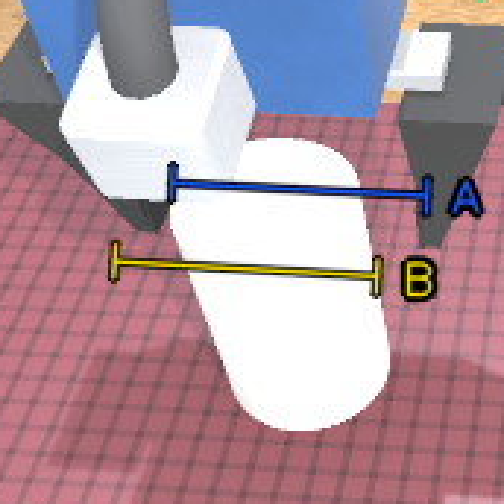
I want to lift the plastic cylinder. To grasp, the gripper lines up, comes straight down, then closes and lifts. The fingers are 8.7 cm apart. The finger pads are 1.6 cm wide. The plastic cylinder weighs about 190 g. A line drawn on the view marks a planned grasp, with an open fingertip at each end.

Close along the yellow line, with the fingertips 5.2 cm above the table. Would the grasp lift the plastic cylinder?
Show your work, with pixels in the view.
Open fingertips: (114, 261) and (376, 276)
Way in: clear.
The fingers overlap it by 3.0 cm from their tips.
Width at the pads: 5.6 cm
Once gripped, the pads press on it head-on.
Weight: about 190 g
Center of mass: (290, 289), 0.2 cm horizontally from the middle of where it's gripped
The pads can hold that.
Answer: Yes
